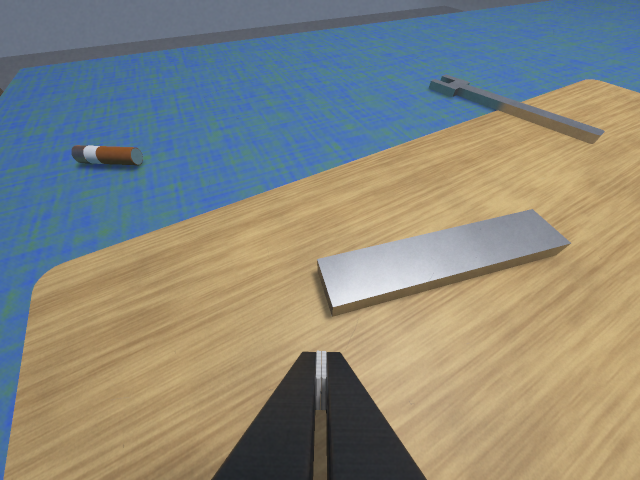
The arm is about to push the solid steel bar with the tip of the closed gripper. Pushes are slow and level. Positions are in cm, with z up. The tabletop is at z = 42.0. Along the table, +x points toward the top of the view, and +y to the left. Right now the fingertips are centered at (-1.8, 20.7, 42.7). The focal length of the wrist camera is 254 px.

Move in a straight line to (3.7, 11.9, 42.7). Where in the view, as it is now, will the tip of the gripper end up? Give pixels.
(475, 260)

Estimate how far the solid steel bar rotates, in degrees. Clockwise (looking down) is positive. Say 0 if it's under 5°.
0

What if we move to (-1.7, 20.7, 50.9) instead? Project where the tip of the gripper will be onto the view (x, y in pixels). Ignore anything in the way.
(322, 257)

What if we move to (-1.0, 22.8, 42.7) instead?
(277, 345)
